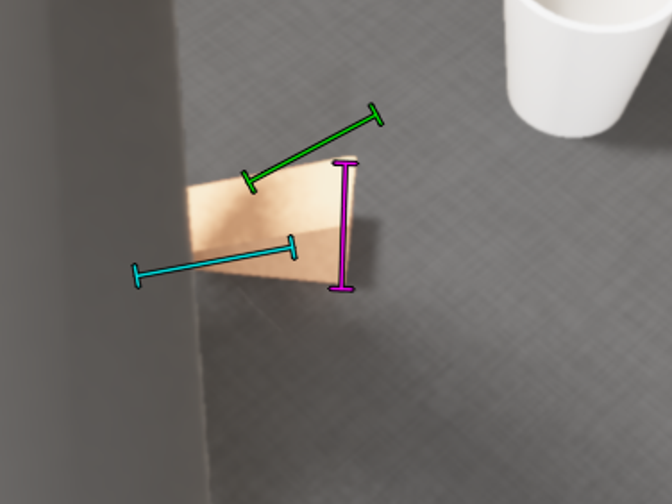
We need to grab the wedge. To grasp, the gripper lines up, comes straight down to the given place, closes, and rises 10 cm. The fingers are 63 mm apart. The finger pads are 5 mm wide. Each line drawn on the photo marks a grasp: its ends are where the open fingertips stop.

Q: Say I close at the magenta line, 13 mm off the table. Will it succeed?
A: Yes.
